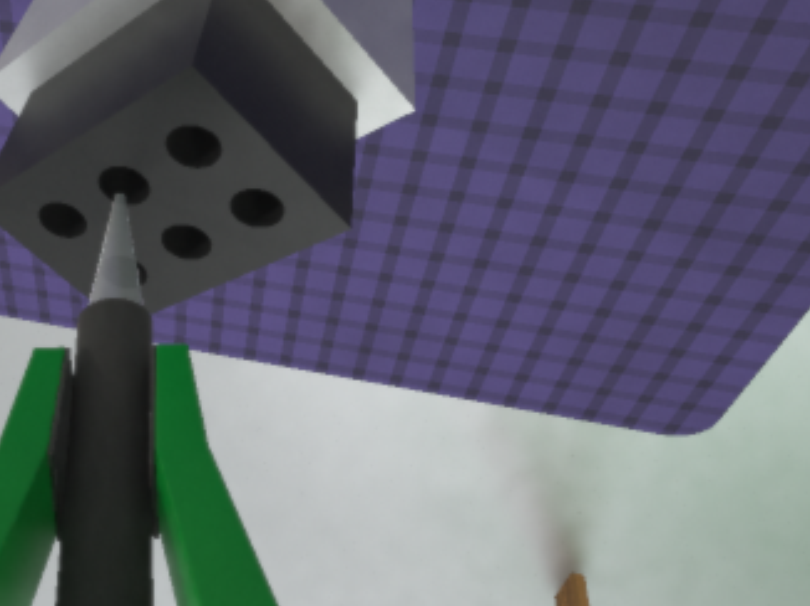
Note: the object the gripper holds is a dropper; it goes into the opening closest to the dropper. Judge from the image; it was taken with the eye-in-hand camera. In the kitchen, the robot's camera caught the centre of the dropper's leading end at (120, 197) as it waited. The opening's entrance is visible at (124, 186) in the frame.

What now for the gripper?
Swing the dropper's rear end 12 deg to the left and 4 deg further from the camera, pivoting on its tip. Then push it straight in.

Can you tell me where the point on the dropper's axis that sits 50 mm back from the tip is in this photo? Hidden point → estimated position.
(110, 440)

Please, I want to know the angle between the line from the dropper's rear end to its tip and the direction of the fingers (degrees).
17 deg

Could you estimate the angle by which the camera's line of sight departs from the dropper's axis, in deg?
44 deg

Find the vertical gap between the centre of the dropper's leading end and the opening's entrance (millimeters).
2.8 mm

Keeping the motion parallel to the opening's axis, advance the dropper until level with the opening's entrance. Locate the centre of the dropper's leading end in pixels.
(123, 186)

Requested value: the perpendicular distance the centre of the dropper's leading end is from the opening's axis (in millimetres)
0.3 mm
